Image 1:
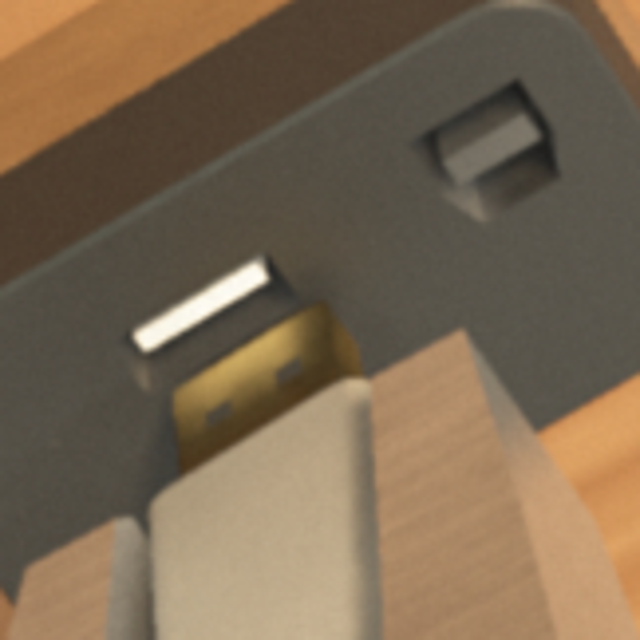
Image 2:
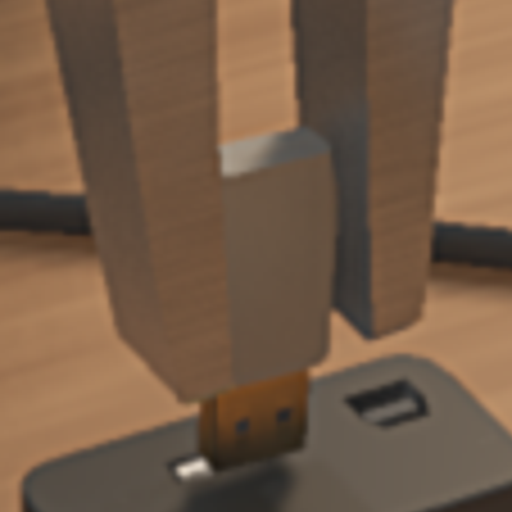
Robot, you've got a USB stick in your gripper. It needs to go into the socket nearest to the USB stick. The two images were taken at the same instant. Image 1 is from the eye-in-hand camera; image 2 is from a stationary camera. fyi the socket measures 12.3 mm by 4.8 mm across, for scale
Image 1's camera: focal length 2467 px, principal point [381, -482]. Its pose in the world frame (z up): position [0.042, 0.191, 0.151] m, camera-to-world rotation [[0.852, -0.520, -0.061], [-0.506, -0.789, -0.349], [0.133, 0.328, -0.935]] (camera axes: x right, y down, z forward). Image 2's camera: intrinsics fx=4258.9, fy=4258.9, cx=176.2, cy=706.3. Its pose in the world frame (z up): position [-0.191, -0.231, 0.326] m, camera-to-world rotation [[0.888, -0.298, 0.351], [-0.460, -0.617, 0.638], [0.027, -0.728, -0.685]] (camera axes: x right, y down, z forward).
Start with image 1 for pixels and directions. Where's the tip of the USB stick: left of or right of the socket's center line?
Right
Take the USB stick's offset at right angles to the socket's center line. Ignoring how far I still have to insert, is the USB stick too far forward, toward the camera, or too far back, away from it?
It's too far back.
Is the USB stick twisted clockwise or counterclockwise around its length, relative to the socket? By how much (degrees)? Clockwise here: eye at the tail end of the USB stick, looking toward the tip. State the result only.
0°
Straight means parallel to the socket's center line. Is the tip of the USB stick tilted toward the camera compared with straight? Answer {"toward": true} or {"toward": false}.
{"toward": false}
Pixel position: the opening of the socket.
[207, 324]
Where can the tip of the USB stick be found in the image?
[265, 368]
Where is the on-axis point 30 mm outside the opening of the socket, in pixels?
[215, 629]
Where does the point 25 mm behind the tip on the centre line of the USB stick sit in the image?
[300, 612]
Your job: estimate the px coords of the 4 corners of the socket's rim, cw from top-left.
[110, 343], [266, 251], [304, 304], [149, 395]
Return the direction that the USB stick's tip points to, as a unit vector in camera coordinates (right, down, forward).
[-0.13, -0.22, 0.97]
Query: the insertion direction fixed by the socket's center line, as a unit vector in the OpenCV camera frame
[-0.08, -0.25, 0.96]
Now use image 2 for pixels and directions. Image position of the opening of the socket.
[220, 458]
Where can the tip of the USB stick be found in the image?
[251, 452]
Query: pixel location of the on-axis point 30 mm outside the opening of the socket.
[216, 235]
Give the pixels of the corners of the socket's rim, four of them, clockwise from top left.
[162, 462], [257, 433], [277, 454], [182, 484]
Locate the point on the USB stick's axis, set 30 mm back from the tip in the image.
[261, 224]
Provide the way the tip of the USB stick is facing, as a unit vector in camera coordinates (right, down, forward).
[-0.03, 0.80, 0.60]
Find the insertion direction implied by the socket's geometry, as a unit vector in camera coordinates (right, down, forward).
[0.02, 0.78, 0.62]
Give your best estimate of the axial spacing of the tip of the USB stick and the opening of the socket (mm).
2 mm
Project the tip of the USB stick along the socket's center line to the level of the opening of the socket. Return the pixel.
[251, 469]
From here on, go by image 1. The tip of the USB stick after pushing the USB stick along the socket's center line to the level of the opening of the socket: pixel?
[263, 348]
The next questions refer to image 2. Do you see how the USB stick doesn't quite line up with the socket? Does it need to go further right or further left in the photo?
It needs to go further left.
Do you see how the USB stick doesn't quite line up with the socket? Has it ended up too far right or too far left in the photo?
It's ended up too far right.
